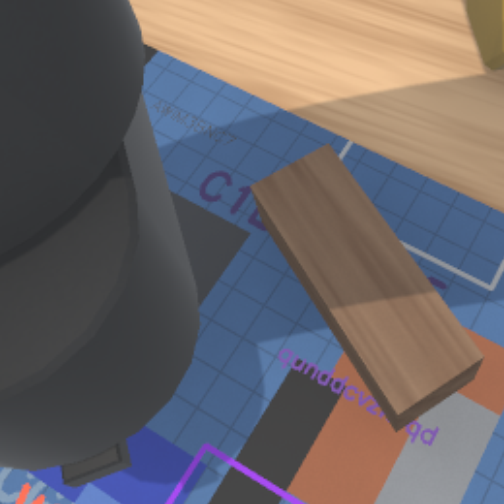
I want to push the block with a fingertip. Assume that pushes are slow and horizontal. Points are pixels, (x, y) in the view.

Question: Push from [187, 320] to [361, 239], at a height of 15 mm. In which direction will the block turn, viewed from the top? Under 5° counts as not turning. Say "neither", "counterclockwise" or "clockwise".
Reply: clockwise

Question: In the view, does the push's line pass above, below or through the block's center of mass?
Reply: Above it

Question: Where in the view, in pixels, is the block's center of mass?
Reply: [360, 282]

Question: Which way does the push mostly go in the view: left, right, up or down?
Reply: right
